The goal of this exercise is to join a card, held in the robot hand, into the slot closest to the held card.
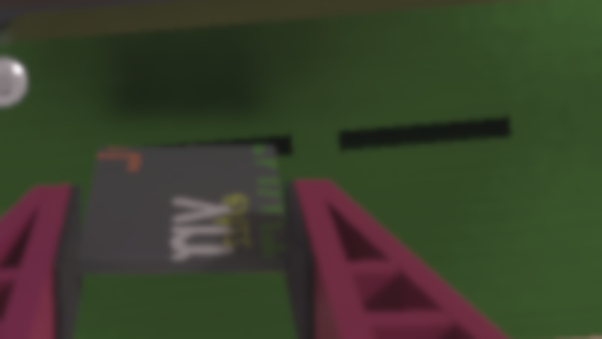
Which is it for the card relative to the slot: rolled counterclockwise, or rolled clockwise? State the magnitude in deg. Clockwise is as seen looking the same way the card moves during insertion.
Clockwise, 4 degrees

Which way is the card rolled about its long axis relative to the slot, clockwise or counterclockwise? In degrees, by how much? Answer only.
Clockwise, 4 degrees

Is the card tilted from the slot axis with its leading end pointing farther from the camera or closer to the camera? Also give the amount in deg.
Closer, 3 degrees

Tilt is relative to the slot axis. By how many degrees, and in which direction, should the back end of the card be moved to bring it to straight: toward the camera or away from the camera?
3°, toward the camera

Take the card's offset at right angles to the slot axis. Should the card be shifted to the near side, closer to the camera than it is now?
No

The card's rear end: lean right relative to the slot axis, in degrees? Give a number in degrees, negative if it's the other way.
-1
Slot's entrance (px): (206, 151)
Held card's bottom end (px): (187, 153)
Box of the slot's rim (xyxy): [118, 134, 293, 169]
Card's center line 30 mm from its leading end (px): (183, 257)
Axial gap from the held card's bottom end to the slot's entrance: 0.9 cm
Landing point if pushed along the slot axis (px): (187, 132)
